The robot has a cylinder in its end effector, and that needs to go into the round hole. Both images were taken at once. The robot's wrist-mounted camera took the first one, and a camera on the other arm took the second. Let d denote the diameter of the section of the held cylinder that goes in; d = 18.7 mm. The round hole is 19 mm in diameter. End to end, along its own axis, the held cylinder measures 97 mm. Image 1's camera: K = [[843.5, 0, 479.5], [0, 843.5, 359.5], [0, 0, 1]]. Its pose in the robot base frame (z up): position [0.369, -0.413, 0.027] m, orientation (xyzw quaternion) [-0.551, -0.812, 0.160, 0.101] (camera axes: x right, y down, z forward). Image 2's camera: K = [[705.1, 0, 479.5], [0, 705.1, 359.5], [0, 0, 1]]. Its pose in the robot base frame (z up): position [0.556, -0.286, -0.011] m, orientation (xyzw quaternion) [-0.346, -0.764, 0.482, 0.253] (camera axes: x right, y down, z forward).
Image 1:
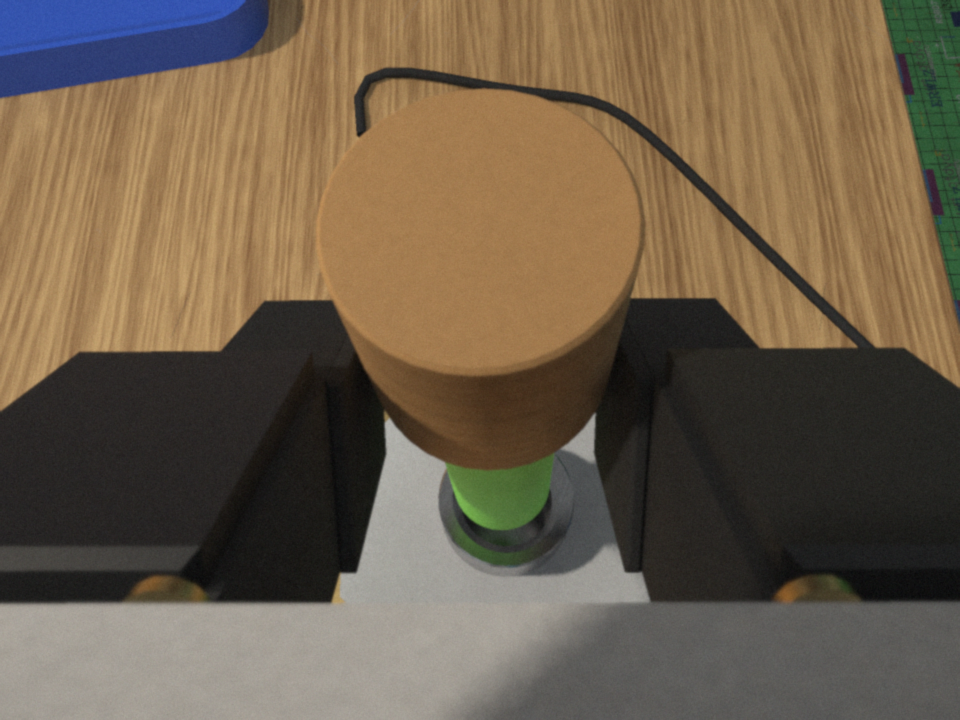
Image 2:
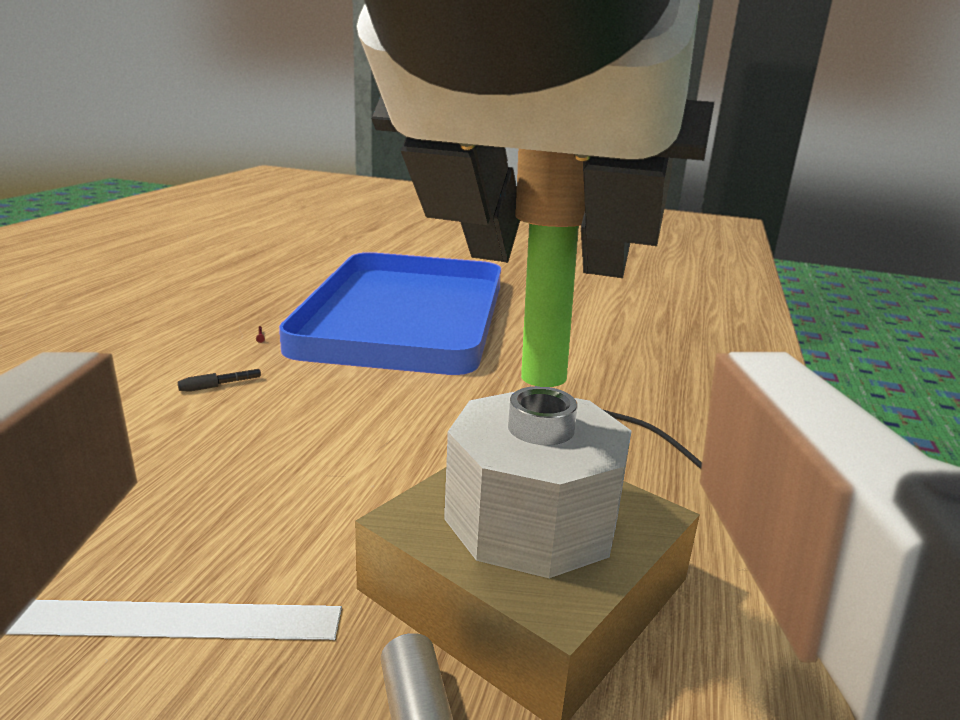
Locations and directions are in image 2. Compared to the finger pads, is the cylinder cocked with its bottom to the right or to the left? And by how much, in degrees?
2 degrees right
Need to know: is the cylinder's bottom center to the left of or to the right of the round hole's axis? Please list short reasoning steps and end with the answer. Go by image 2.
Bottom at (543,377), round hole at (543,400)
Gap along the axis ≈ 10.2 mm
Pushed straight in, it lands at (541,399)
Its miss has a component of 2.2 px to the left
Scale that way ≈ 2.42 px/mm
Offset = 2.2 / 2.42 = 0.9 mm
Final answer: Left
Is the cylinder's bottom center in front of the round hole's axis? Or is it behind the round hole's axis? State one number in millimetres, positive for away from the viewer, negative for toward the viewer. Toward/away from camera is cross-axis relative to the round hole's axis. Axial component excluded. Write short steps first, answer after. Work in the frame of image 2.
Image 2: bottom at (543,377), round hole at (543,400)
Image 1: bottom at (501,482), round hole at (506,498)
Let g be the gap along the axis, d the offset away from image 2's camera, and s the offset to the right in image 2
s ≈ -0.9 mm
In image 2 it looks 9.6 mm out along the axis: 0.89 g + 0.45 d = 9.6
In image 1 it looks 3.0 mm out along the axis: 0.22 g + 0.94 d + 0.25 s = 3.0
Solving: g = 10.3 mm, d = 1.0 mm
Final answer: 1.0
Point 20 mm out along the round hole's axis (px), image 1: (508,474)
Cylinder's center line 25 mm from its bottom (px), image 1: (498,446)
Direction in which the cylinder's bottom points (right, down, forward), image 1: [0.04, 0.37, 0.93]
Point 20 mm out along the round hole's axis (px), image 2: (548,356)
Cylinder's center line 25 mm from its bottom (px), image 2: (547,320)
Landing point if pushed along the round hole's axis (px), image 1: (501,493)
